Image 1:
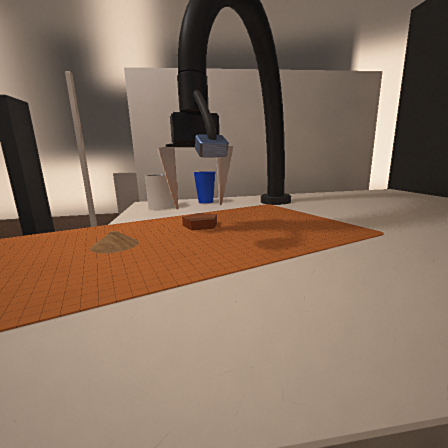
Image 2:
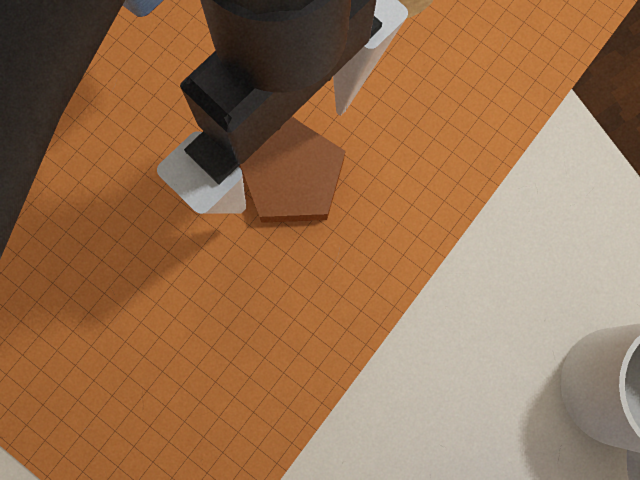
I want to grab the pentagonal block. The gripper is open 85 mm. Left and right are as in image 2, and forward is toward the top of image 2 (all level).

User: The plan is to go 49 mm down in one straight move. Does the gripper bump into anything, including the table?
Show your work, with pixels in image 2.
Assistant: Path of the gripper's tip: (291, 159) to (293, 179)
Height above the table: 39 mm to -10 mm
After 40 mm, a finger hits the table at (244, 220).
Answer: Yes
